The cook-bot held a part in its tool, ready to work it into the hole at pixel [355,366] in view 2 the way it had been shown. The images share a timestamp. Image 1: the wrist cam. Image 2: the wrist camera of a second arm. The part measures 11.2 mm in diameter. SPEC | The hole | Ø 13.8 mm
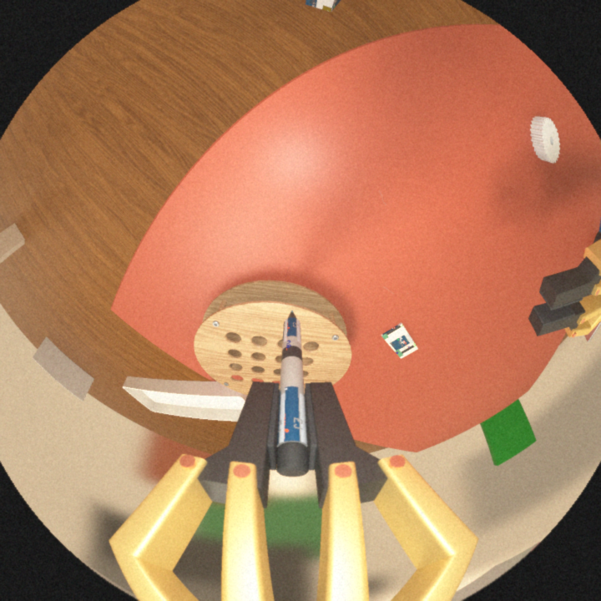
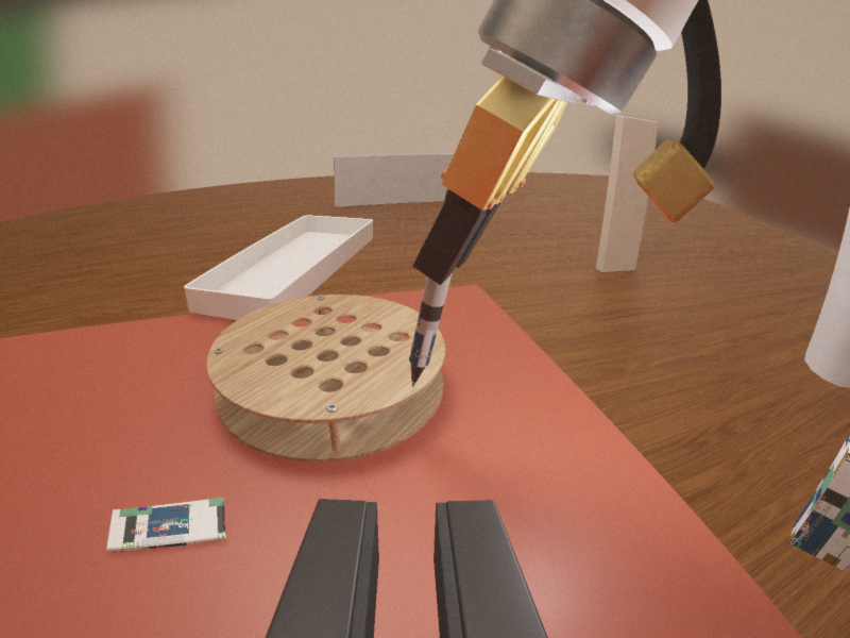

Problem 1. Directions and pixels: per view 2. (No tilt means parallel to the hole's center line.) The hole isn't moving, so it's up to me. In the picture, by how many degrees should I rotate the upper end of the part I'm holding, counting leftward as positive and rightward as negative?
9°
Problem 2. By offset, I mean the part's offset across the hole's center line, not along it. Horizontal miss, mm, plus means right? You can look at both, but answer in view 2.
32.7 mm
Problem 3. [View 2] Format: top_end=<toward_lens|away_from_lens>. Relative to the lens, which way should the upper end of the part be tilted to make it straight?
top_end=away_from_lens
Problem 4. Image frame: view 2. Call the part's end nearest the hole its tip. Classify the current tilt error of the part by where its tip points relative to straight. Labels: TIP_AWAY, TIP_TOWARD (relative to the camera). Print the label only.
TIP_AWAY
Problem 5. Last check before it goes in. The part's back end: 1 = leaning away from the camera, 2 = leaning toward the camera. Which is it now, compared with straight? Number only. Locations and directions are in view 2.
2
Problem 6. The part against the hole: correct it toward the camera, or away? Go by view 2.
away
